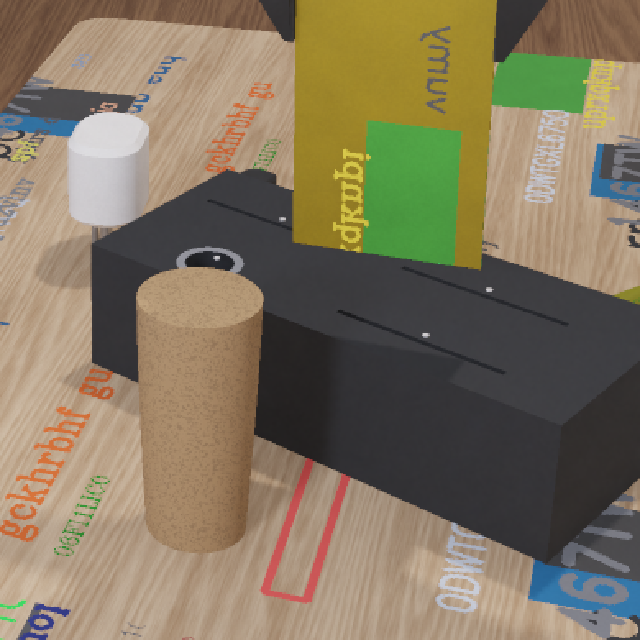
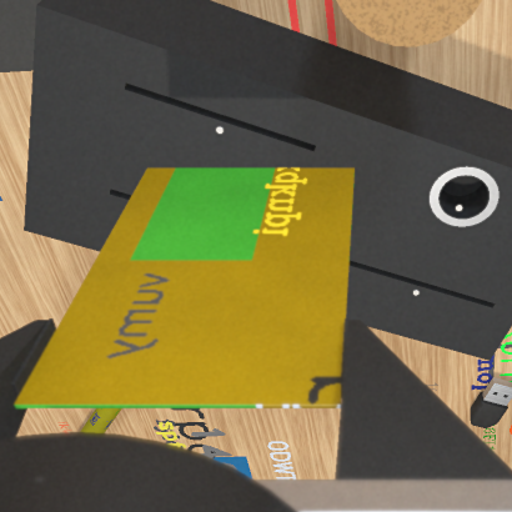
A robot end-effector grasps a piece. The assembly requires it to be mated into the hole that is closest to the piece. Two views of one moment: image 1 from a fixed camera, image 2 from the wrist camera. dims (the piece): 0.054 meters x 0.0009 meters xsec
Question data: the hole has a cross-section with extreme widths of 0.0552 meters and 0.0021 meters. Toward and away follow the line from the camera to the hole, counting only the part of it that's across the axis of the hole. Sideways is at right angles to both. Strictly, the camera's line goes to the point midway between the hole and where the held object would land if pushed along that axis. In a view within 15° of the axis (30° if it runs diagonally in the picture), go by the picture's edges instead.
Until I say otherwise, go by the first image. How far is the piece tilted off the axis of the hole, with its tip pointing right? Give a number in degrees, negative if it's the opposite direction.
1
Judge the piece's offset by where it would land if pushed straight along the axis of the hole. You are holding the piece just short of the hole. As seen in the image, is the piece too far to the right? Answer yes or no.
No
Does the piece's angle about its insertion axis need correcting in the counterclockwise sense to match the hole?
No.
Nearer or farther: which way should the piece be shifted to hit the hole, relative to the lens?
Nearer
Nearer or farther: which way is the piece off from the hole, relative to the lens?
Farther
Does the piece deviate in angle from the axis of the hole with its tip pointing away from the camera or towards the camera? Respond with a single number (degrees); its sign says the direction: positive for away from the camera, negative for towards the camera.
2
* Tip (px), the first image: (384, 255)
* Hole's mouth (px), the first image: (418, 340)
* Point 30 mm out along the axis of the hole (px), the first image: (425, 250)
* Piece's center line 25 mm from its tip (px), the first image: (387, 179)
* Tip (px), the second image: (251, 169)
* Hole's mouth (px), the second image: (222, 118)
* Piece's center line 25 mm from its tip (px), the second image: (236, 218)
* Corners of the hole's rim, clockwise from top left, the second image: (126, 83), (315, 145), (313, 151), (125, 89)
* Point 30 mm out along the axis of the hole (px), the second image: (201, 170)
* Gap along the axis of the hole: 25 mm
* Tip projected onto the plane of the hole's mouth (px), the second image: (264, 126)
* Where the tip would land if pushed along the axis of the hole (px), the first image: (380, 330)
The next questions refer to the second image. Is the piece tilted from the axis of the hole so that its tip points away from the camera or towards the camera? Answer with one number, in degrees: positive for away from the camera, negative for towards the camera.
2
